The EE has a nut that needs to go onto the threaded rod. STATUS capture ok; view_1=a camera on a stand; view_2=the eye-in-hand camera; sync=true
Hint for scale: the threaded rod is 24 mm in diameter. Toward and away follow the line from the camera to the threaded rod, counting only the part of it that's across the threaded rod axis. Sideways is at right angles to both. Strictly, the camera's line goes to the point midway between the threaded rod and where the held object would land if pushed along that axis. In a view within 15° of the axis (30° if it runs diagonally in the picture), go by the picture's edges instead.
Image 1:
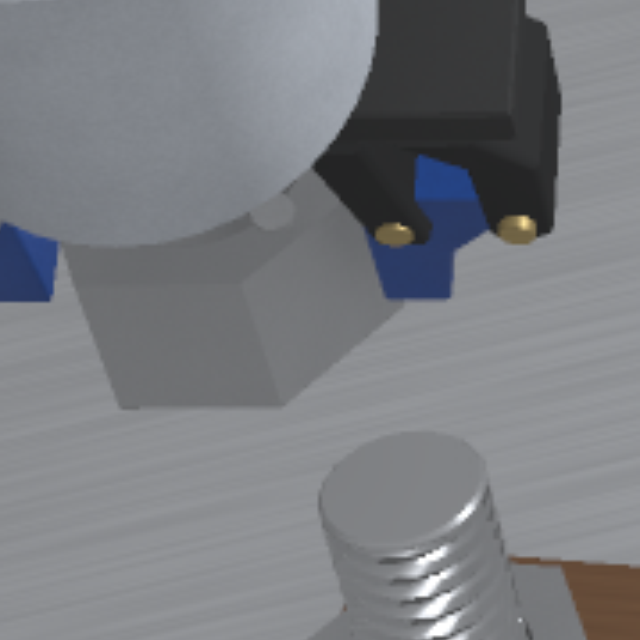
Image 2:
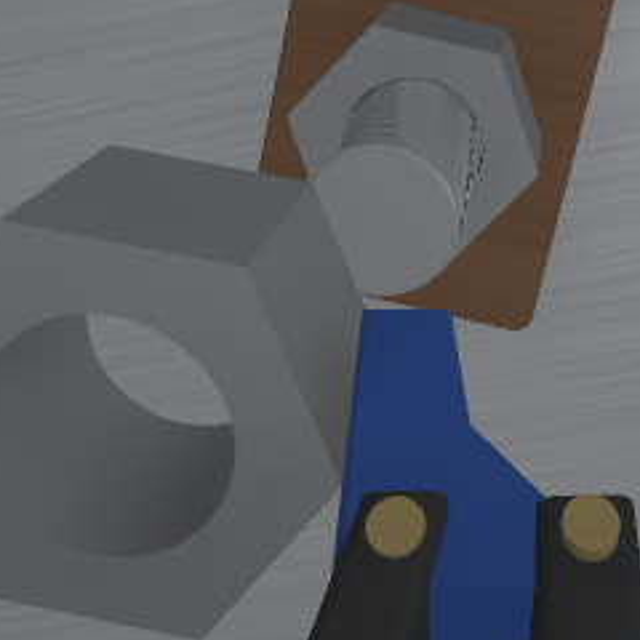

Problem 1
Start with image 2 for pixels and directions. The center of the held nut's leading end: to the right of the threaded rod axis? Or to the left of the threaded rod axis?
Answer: Left

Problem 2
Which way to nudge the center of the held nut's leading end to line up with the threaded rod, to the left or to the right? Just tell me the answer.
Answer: Right

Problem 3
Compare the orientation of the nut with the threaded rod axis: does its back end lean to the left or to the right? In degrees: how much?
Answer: Left, 2°

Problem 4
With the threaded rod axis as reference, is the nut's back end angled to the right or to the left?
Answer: Left

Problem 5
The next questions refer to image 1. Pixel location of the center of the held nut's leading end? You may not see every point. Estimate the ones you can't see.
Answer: (245, 310)

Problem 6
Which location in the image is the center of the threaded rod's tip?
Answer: (401, 485)

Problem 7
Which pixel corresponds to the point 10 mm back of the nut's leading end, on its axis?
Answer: (224, 250)

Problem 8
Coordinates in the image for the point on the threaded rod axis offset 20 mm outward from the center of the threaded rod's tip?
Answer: (371, 372)

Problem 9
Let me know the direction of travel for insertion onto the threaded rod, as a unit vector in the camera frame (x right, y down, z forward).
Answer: [0.16, 0.79, 0.59]

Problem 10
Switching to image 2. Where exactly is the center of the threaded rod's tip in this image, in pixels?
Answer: (377, 222)

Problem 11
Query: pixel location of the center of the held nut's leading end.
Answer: (193, 325)

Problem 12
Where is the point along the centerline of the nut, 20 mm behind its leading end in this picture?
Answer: (105, 435)

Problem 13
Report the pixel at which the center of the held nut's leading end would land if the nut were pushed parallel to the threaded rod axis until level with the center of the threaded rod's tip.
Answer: (274, 212)

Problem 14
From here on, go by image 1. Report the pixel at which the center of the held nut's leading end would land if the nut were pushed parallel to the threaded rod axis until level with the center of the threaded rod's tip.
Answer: (296, 488)

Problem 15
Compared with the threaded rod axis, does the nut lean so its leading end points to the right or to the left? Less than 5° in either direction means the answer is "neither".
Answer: neither
